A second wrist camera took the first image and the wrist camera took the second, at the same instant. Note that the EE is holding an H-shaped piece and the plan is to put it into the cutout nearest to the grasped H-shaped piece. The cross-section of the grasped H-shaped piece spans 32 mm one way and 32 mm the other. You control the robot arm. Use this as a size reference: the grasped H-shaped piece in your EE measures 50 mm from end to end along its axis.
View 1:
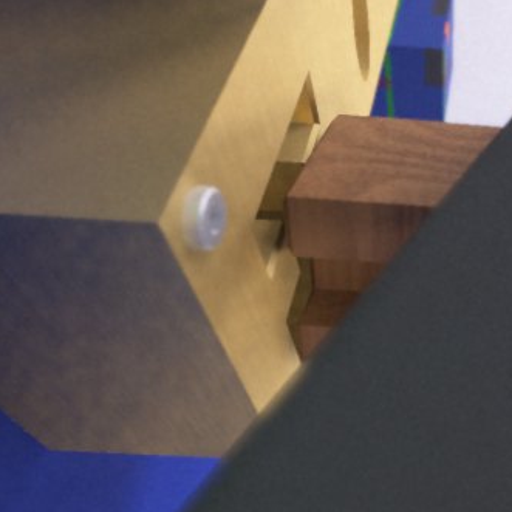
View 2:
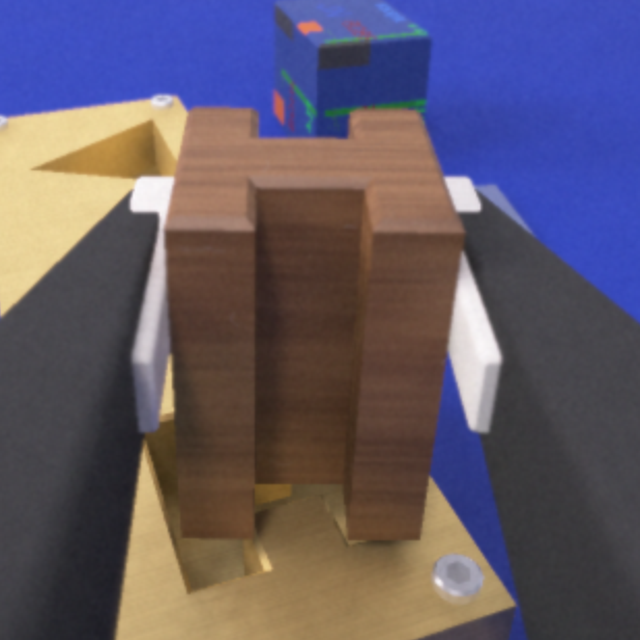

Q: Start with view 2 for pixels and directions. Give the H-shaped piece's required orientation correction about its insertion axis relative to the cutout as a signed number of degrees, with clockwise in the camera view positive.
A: -19°
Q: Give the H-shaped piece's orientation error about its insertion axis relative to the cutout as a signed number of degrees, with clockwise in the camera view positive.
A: 19°
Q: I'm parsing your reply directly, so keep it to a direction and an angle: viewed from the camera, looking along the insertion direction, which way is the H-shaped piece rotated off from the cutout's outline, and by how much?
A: clockwise 19°
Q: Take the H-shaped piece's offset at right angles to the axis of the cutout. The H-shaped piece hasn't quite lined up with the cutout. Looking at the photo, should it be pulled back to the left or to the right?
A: It should be pulled back to the left.
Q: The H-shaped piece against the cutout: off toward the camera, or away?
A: away
